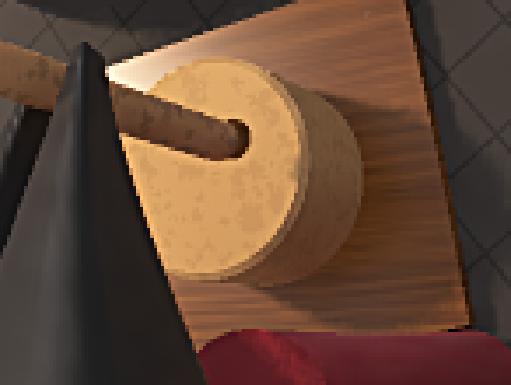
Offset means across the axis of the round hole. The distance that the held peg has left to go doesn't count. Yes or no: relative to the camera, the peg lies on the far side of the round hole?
No
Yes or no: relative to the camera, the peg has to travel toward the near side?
No
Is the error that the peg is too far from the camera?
No
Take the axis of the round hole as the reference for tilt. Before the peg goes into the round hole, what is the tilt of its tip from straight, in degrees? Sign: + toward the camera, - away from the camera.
+3°
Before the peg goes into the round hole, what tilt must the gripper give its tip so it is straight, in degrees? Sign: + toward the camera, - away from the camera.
-3°
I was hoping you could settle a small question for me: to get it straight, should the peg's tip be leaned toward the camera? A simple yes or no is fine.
No
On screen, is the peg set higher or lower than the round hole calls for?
lower
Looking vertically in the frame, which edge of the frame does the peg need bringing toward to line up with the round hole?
The top edge
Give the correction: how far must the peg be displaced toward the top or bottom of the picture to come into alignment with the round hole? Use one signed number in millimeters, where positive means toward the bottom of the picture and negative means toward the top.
-1 mm
